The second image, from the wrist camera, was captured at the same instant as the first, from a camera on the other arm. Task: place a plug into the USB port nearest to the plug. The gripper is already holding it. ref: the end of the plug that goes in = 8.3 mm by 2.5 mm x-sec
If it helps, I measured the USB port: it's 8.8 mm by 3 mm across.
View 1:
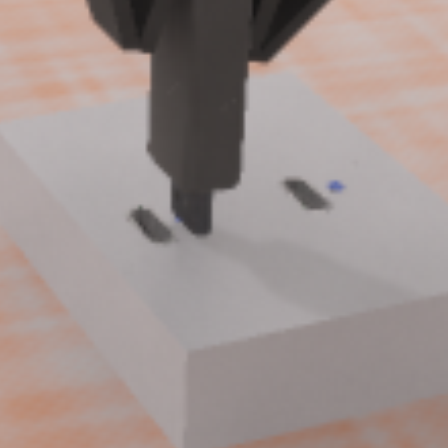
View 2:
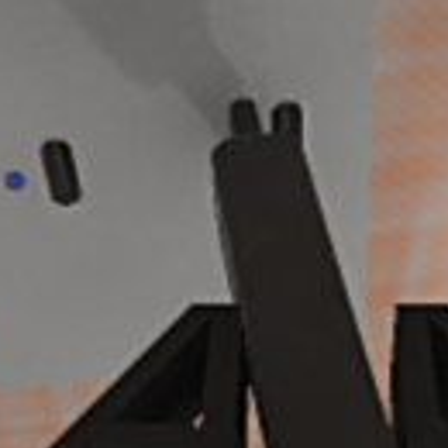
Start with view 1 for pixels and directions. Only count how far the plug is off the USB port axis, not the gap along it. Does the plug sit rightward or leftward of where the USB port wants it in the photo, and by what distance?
Rightward, 4.8 mm
